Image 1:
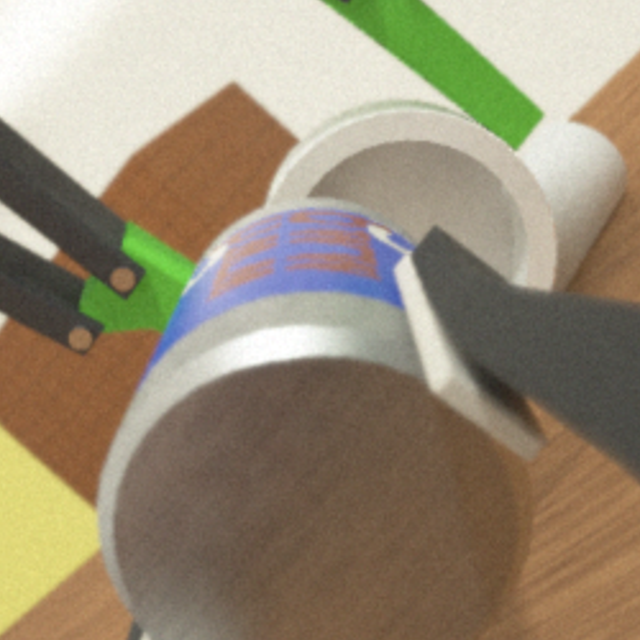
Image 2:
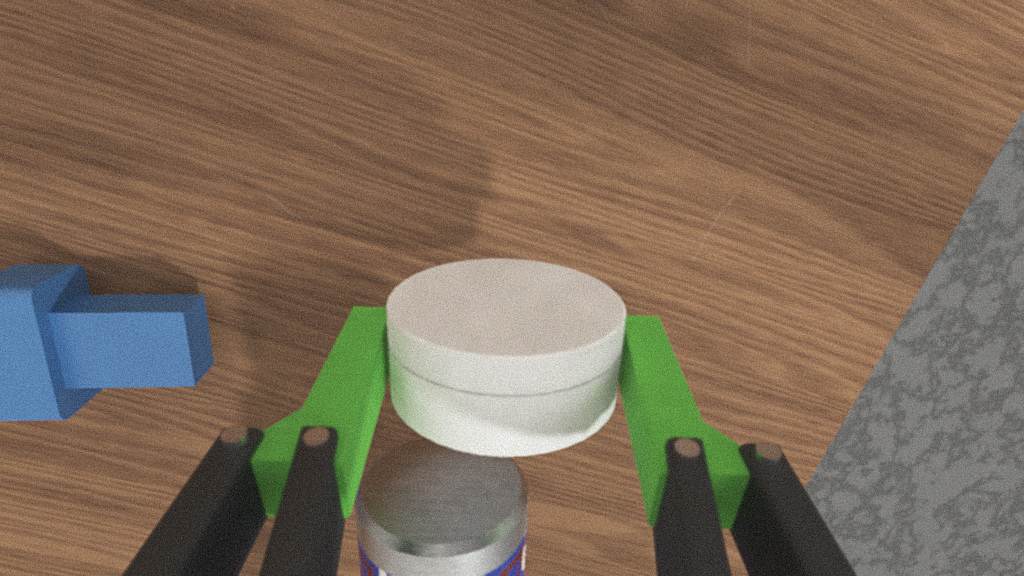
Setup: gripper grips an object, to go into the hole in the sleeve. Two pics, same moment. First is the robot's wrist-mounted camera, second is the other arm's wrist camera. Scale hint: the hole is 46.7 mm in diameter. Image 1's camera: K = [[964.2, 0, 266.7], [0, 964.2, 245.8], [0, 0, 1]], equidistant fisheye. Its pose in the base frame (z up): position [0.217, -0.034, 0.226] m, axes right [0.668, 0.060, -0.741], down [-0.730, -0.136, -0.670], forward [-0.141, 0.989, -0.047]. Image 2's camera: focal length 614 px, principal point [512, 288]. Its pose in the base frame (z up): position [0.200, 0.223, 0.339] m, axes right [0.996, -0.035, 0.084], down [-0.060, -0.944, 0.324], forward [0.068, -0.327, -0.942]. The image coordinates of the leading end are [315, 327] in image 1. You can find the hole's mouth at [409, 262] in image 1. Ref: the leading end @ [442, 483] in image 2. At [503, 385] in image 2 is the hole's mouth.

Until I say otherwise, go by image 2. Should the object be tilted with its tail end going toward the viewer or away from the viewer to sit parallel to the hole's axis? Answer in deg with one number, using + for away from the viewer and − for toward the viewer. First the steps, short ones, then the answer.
Leading end at [442, 483]
30 mm back along its center line: [443, 569]
If it were straight, that would be at [443, 569]
The difference has a component of 0.0 px away from the viewer
At about 2.92 px/mm, that's 0.0 / 2.92 = 0.0 mm
Its tail end leans asin(0.0 / 30) = 0° that way
=> 0

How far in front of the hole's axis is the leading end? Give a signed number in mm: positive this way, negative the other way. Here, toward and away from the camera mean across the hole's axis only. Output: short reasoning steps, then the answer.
Image 2: leading end at [442, 483], hole at [503, 385]
Image 1: leading end at [315, 327], hole at [409, 262]
Let g be the gap along the axis, d the offset away from image 2's camera, and s the offset to the right in image 2
s ≈ -15.7 mm
In image 2 it looks 25.5 mm out along the axis: 0.85 g - 0.53 d - 0.03 s = 25.5
In image 1 it looks 4.5 mm out along the axis: 0.26 g + 0.86 d - 0.45 s = 4.5
Solving: g = 23.2 mm, d = -10.0 mm
=> 10.0
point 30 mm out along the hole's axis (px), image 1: [427, 308]
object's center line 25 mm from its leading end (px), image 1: [315, 381]
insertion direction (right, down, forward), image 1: [0.05, -0.23, 0.97]
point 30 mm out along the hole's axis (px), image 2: [500, 477]
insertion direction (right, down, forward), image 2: [0.03, -0.92, -0.39]
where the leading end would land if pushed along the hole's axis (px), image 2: [441, 408]
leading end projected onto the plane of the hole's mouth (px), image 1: [315, 289]

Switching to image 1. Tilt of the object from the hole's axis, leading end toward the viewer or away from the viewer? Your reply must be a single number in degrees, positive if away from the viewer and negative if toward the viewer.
0

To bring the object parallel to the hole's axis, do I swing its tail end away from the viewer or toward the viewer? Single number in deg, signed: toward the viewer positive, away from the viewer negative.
0

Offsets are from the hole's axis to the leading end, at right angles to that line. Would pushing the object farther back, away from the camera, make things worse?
Yes

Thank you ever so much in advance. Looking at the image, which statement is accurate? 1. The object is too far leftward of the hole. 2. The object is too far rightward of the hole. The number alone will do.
1

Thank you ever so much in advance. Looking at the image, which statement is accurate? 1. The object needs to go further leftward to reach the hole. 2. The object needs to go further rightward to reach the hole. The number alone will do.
2
